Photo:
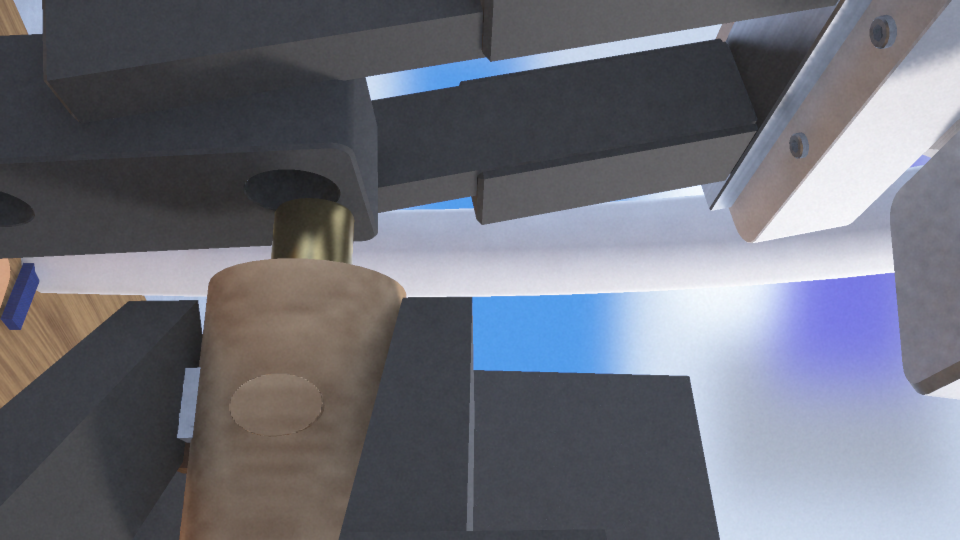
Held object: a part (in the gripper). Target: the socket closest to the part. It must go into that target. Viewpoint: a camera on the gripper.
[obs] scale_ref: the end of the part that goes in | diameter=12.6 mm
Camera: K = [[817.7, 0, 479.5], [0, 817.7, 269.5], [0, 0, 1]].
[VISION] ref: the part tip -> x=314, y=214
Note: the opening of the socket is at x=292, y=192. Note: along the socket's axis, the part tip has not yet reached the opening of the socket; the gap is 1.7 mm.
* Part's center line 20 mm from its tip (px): x=307, y=333
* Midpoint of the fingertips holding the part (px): x=306, y=355
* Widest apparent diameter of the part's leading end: 75 px
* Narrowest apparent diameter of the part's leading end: 30 px
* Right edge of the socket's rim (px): x=338, y=194
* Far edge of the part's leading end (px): x=314, y=229
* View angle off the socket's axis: 63°
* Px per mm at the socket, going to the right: 6.5
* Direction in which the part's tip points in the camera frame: [-0.01, -0.93, 0.36]
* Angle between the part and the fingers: 51°
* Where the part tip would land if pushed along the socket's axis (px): x=315, y=205
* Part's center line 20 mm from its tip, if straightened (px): x=311, y=332

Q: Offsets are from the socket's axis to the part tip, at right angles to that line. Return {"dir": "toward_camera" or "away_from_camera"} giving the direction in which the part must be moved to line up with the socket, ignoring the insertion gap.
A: {"dir": "toward_camera"}

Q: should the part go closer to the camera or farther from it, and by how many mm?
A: closer to the camera, 4.1 mm

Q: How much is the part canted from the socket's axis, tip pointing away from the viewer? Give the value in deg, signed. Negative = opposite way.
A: -1

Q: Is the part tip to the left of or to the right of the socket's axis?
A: Right

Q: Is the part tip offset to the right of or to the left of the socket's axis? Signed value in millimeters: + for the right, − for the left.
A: 3.6

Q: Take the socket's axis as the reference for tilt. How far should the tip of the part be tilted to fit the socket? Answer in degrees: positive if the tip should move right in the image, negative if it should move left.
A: -2°
